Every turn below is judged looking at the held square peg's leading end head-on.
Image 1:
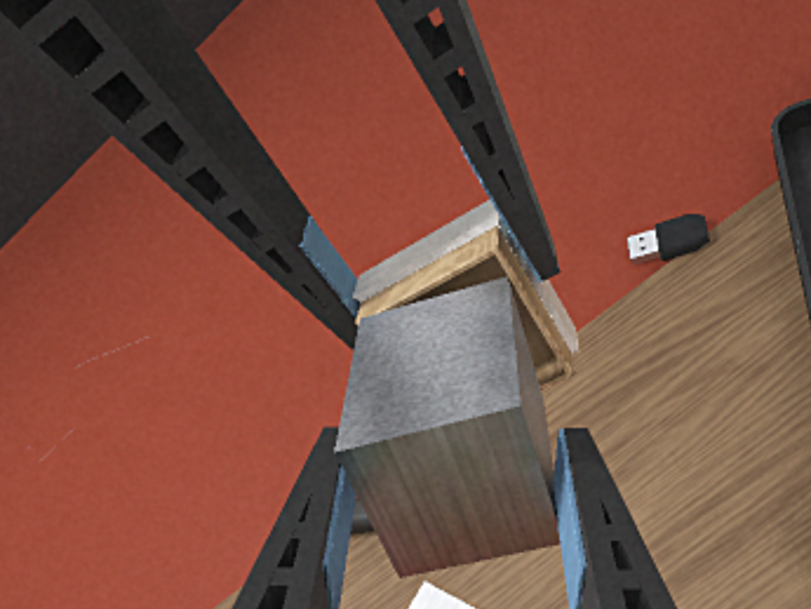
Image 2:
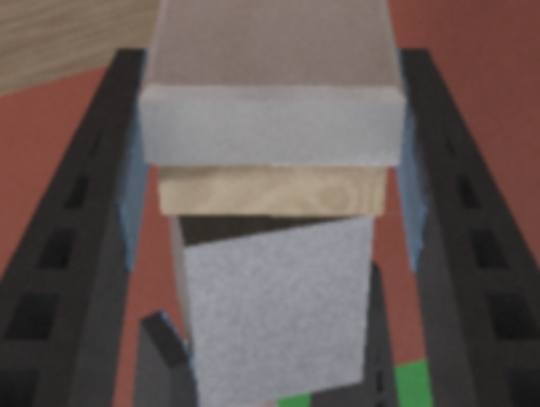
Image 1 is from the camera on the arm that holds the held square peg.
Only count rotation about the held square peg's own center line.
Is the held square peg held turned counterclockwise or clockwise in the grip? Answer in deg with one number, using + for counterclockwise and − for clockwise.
-17.5
